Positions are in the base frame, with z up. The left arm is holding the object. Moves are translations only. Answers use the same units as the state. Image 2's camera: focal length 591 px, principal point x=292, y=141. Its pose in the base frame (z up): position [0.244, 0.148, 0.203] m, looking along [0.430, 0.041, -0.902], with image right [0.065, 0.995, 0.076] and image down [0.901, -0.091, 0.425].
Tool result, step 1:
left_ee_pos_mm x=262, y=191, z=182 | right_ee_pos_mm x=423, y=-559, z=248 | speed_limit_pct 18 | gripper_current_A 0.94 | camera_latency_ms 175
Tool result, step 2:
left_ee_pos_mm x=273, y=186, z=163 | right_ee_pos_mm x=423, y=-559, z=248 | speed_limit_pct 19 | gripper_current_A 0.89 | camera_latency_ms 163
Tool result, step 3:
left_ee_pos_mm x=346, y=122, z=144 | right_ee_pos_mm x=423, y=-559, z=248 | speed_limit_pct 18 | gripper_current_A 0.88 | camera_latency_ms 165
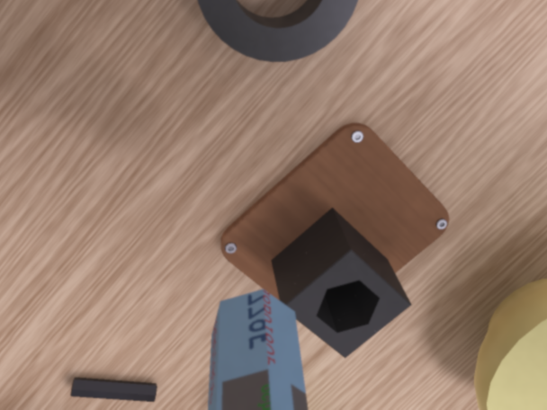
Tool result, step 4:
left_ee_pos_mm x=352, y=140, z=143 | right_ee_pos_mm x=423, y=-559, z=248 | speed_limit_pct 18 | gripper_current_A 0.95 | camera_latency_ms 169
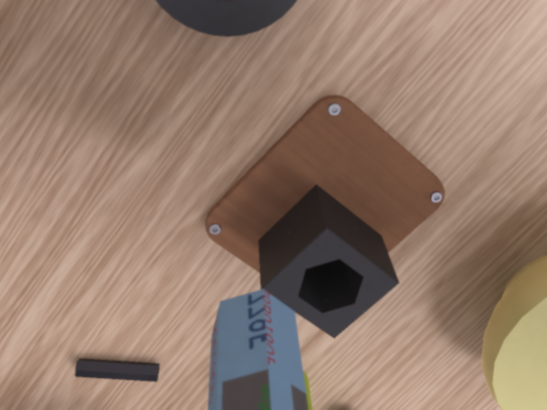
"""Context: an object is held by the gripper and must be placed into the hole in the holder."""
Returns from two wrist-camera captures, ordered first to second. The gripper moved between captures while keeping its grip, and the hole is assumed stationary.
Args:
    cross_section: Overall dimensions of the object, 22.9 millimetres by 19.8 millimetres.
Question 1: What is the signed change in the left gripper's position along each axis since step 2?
x=79, y=-46, z=-20
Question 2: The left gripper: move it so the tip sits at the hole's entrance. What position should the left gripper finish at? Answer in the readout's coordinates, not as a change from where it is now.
x=378, y=165, z=101
